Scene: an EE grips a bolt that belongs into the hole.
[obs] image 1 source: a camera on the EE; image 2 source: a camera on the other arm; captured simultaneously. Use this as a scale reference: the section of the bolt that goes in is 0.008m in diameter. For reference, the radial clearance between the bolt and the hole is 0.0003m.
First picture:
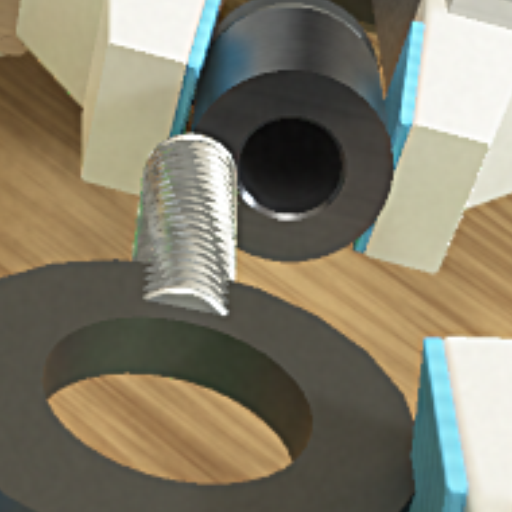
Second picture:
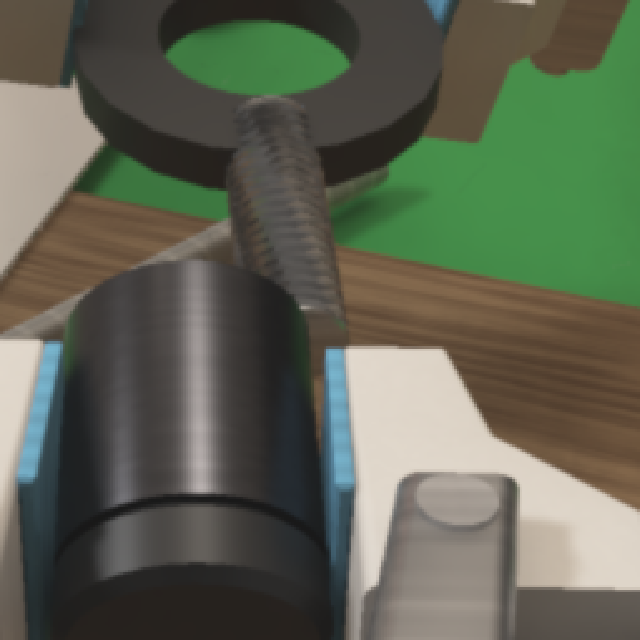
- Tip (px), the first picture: (190,174)
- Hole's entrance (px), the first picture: (290,168)
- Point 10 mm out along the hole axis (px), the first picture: (290,215)
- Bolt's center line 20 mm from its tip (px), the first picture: (180,299)
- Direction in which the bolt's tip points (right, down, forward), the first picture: [0.03, -0.48, 0.88]
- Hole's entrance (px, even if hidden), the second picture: (186,341)
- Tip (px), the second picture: (297,347)
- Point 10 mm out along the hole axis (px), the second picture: (184,236)
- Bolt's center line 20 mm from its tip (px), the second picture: (273,169)
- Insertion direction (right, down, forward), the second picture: [0.03, 0.76, -0.65]
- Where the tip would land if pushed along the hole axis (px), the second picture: (298,358)
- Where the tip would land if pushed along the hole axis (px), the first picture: (191,169)
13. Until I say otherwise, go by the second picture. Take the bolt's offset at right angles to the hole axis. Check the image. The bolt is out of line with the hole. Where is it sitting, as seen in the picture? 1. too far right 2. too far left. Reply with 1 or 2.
1
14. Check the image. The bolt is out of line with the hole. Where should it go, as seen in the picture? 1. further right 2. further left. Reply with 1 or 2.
2
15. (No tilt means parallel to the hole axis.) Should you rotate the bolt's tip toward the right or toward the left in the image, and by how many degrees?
Toward the left, 2°
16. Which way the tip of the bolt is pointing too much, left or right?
It points too much to the right.
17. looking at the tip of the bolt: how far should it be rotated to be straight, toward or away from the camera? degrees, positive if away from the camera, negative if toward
+5°
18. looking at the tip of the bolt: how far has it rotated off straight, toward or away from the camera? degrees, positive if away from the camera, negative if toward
-5°
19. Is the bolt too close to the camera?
No.
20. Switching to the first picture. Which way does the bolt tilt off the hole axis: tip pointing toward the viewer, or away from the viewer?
Toward
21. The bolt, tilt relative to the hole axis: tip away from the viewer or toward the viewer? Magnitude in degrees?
Toward, 5 degrees
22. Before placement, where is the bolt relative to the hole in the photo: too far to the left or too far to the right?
It's too far to the left.
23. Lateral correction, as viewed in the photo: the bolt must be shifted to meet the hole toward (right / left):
Right
